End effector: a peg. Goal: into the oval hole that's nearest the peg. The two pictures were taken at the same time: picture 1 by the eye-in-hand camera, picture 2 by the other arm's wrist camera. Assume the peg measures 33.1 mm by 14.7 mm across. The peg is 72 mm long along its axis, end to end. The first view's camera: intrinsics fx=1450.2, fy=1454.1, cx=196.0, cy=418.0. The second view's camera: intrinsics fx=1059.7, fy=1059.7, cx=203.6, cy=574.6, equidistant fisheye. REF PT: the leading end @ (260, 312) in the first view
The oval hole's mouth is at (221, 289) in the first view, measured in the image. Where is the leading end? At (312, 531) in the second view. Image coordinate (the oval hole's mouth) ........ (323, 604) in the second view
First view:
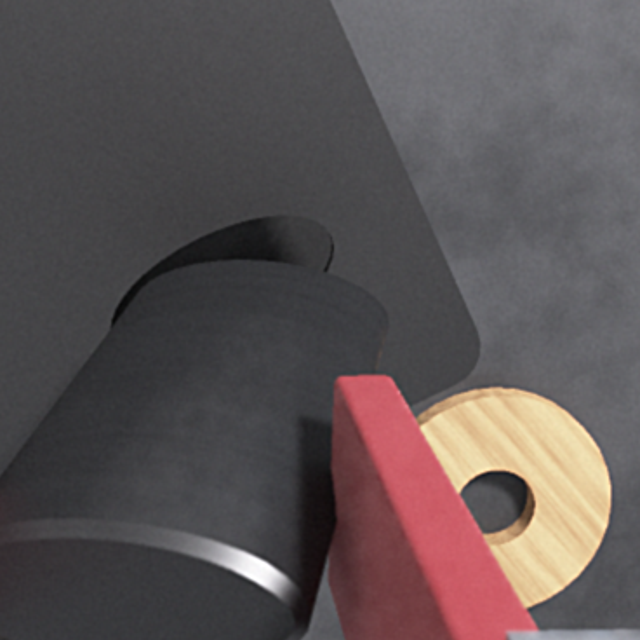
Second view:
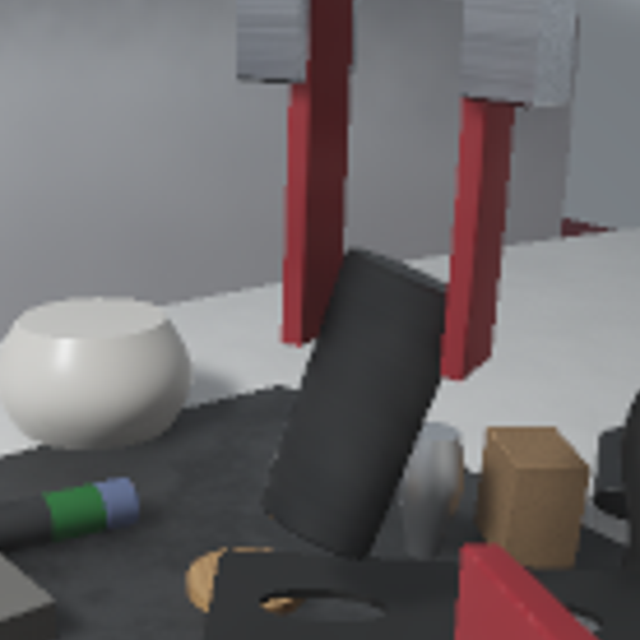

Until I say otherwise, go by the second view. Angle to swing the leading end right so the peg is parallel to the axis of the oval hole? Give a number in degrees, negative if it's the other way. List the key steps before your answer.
Leading end at (312, 531)
50 mm back along its center line: (378, 356)
If it were straight, that would be at (323, 346)
The difference has a component of 56.0 px right
At about 4.18 px/mm, that's 56.0 / 4.18 = 13.4 mm
Its back end leans asin(13.4 / 50) = 16° that way, so its leading end points left
Answer: 16
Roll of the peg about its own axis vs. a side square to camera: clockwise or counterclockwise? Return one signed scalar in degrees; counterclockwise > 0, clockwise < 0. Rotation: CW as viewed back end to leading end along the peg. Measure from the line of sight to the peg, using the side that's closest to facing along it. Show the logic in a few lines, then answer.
Across its leading end, its midline runs from (264, 504) to (361, 558)
Square to the camera, that would run from (258, 510) to (365, 552)
So it's rolled about 18° clockwise
Answer: -18
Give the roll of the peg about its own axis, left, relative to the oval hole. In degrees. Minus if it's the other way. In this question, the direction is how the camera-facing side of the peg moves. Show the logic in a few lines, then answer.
Across its leading end, its midline runs from (264, 504) to (361, 558)
Matched to the oval hole, that would run from (257, 514) to (366, 548)
So it's rolled about 26° left
Answer: 26
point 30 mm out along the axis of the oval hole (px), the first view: (233, 343)
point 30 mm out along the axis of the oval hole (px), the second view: (331, 504)
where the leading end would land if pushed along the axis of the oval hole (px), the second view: (307, 604)
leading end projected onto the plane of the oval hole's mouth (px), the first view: (249, 276)
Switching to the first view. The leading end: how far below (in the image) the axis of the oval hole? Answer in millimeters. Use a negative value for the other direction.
-2.0
